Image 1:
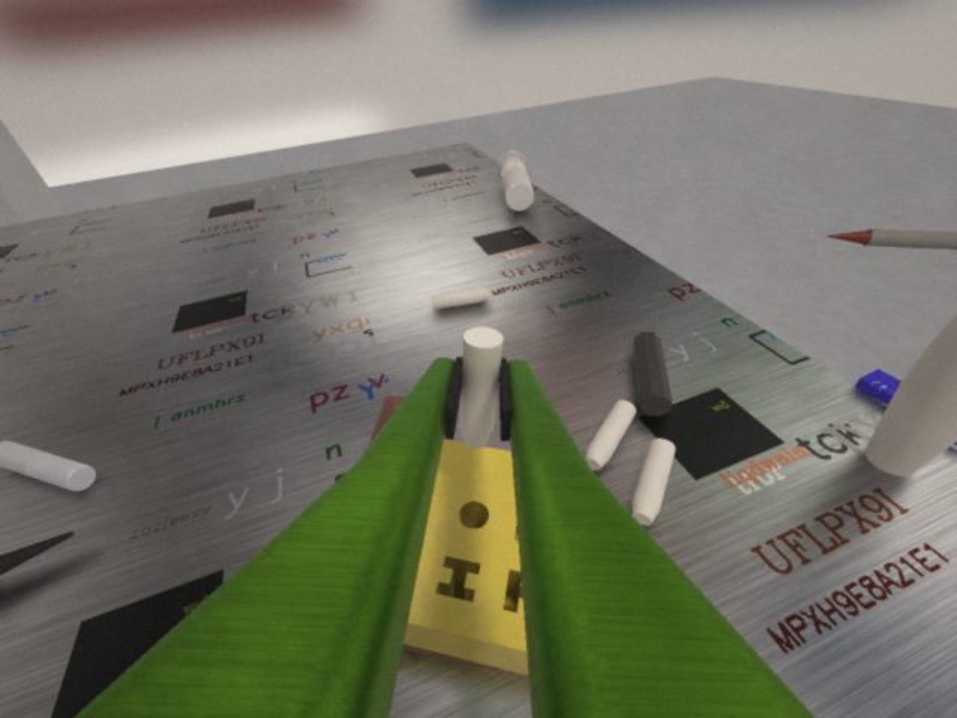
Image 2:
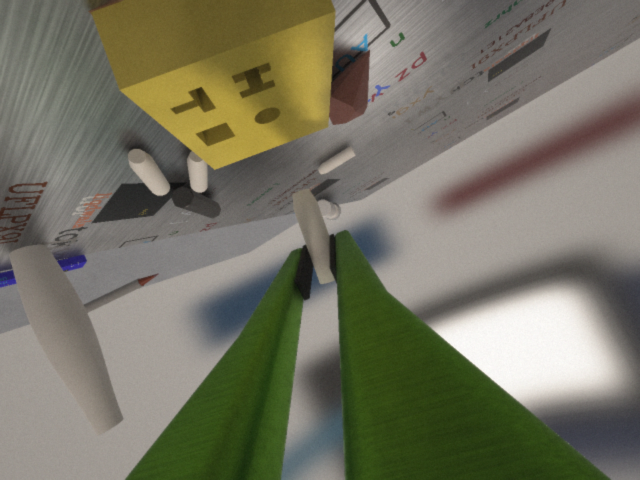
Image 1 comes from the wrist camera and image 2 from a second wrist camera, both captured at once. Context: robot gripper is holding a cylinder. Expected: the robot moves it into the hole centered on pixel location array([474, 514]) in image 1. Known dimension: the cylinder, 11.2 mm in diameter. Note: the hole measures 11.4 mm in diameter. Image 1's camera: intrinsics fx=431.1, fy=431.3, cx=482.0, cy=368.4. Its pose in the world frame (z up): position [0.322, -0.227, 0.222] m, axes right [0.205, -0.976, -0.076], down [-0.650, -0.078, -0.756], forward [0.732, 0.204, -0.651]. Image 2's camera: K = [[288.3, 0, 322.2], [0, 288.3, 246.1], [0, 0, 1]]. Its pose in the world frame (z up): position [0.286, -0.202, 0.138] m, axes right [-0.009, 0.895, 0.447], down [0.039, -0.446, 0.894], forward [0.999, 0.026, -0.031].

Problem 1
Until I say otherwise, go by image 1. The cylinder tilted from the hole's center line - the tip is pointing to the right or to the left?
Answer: Left

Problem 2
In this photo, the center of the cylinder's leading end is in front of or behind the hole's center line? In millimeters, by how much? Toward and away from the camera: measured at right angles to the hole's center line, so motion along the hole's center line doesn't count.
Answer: Behind, 9.0 mm

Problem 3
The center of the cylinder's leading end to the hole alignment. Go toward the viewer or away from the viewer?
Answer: Toward

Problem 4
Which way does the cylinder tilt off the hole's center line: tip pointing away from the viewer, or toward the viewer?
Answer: Toward

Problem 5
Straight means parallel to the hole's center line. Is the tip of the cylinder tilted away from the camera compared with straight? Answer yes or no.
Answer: no
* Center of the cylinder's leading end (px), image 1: [475, 440]
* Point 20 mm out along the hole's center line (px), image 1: [474, 484]
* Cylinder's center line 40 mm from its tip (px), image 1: [483, 342]
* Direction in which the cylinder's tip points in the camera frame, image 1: [-0.06, 0.80, 0.59]
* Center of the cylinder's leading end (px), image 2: [300, 191]
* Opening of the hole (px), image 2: [267, 116]
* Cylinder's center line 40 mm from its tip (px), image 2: [330, 275]
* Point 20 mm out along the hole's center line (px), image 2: [284, 160]
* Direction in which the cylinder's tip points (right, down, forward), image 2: [-0.33, -0.94, -0.07]
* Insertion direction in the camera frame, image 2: [-0.36, -0.93, 0.03]
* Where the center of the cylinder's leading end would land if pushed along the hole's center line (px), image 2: [274, 124]
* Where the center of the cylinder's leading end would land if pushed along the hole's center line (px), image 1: [474, 493]

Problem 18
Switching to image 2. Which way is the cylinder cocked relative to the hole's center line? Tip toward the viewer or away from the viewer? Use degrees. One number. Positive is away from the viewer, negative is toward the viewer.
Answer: -6
